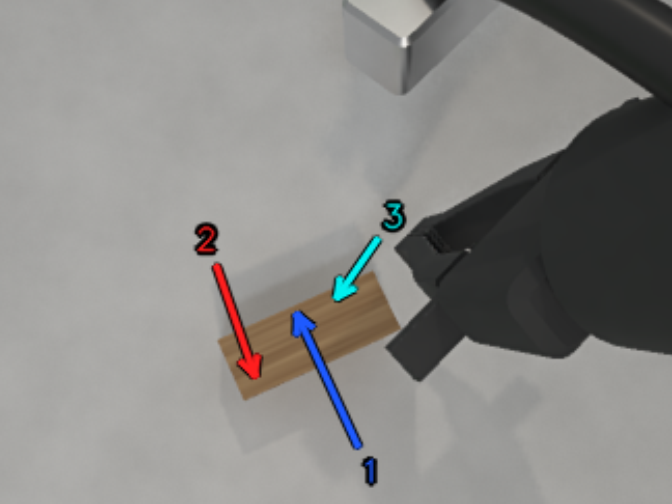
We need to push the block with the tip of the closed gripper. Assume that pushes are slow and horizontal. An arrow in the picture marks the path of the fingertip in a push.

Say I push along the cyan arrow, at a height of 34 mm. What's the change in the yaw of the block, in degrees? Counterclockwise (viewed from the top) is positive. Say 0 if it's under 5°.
-8
